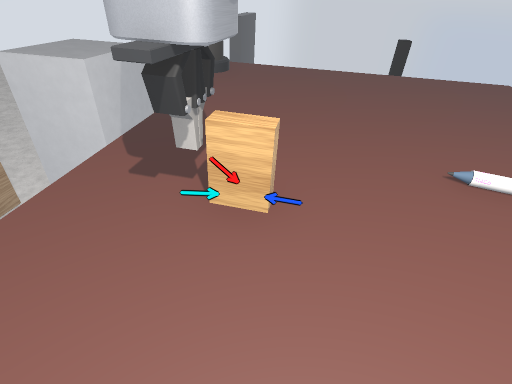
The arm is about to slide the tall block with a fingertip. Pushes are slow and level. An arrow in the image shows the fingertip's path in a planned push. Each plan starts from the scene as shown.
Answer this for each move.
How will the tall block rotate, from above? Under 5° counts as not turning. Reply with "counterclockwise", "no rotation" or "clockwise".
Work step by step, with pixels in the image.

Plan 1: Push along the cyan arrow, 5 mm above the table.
Center of mass: (242, 163)
Path: (181, 192) to (216, 193)
The line of the push goes through the center of mass.
That leaves almost no lever to turn it.
Answer: no rotation

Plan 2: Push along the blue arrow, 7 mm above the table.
Center of mass: (242, 163)
Path: (300, 202) to (266, 197)
The line of the push goes through the center of mass.
That leaves almost no lever to turn it.
Answer: no rotation
